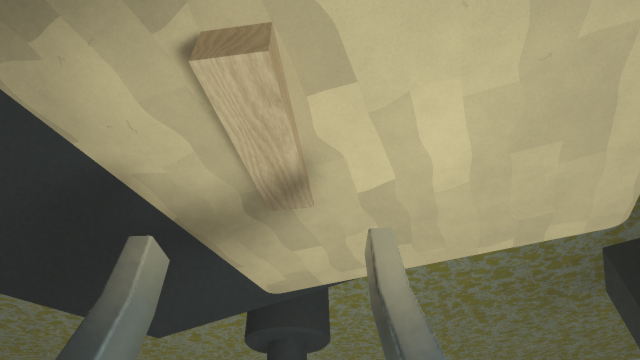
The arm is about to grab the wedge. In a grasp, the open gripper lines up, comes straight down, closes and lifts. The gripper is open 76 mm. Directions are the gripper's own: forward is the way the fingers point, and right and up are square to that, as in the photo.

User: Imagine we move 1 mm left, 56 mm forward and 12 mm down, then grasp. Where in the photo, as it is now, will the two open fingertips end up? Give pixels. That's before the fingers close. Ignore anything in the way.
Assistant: (197, 161) and (348, 156)

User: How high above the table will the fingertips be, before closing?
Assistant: 6 mm

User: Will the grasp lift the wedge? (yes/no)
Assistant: yes
